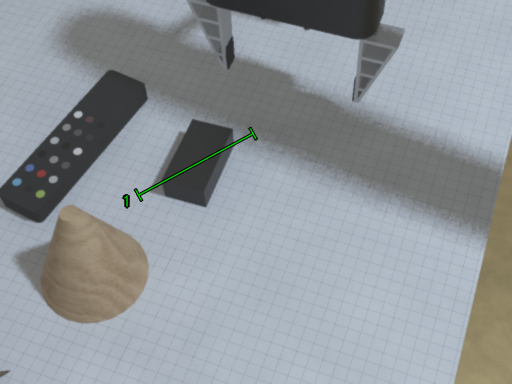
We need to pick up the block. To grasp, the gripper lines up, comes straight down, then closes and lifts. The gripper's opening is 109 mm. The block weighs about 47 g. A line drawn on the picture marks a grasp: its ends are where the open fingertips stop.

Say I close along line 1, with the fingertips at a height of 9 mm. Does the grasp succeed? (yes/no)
yes

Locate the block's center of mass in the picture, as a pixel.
(199, 162)
